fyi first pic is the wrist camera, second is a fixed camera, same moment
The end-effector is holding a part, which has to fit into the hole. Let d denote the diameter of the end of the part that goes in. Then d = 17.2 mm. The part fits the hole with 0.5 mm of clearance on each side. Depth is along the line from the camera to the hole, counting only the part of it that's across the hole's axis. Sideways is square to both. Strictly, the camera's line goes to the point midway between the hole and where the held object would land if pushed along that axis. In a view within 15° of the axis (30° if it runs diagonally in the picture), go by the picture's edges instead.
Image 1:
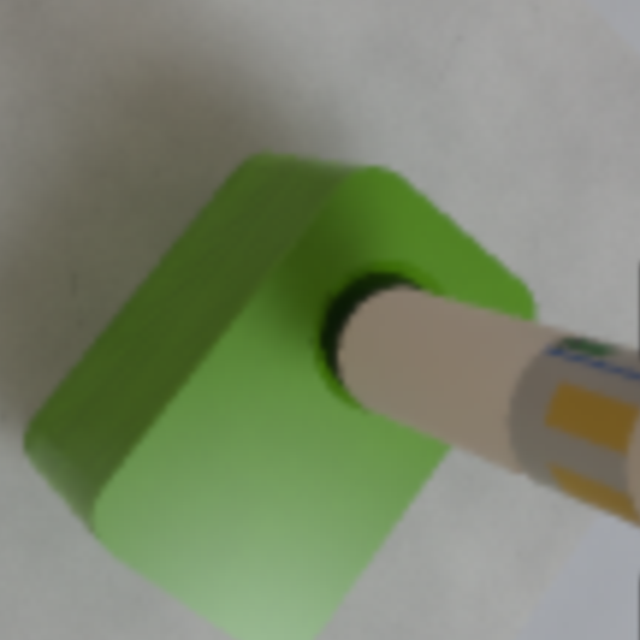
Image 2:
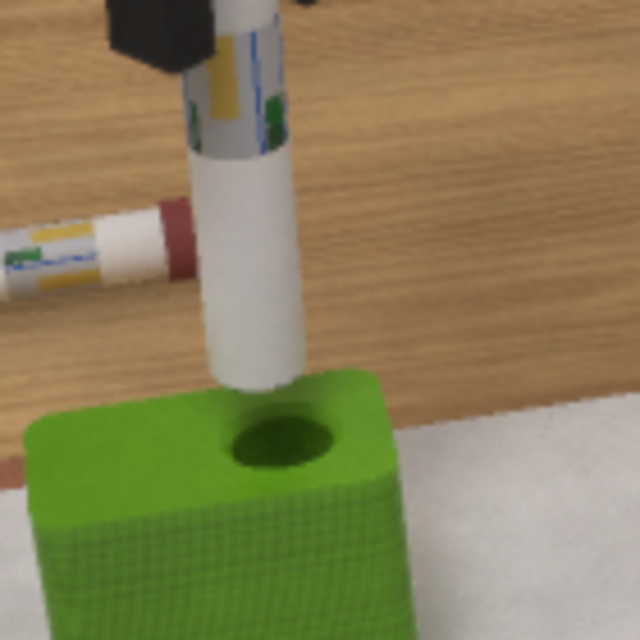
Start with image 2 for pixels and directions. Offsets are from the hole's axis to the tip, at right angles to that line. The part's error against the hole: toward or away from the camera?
Away
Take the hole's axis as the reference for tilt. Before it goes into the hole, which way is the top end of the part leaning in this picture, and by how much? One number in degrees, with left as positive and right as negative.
-2°
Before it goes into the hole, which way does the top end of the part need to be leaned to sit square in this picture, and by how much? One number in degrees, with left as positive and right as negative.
2°
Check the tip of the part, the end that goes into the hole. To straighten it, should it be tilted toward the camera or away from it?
Toward the camera
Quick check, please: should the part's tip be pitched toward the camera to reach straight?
Yes
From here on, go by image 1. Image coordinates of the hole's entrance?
[385, 336]
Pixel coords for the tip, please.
[394, 350]
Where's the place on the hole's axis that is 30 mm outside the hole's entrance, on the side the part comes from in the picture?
[472, 368]
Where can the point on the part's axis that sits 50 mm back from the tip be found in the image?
[590, 418]
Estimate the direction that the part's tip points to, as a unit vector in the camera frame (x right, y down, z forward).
[-0.55, -0.01, 0.83]
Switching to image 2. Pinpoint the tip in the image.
[258, 367]
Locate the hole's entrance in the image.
[280, 434]
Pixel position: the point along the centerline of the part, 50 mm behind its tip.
[236, 117]
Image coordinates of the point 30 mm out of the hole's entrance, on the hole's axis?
[261, 286]
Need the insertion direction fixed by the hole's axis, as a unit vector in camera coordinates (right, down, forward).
[0.08, 0.88, 0.46]
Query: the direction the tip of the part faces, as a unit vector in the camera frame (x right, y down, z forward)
[0.03, 0.86, 0.51]
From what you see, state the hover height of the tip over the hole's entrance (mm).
12.5 mm
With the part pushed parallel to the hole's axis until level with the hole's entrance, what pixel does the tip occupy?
[266, 428]
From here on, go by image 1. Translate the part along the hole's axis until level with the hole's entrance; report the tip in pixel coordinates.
[361, 337]
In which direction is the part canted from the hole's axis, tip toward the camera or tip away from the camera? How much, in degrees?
Toward, 4°
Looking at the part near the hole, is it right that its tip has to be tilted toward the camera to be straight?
No
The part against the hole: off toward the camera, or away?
toward the camera
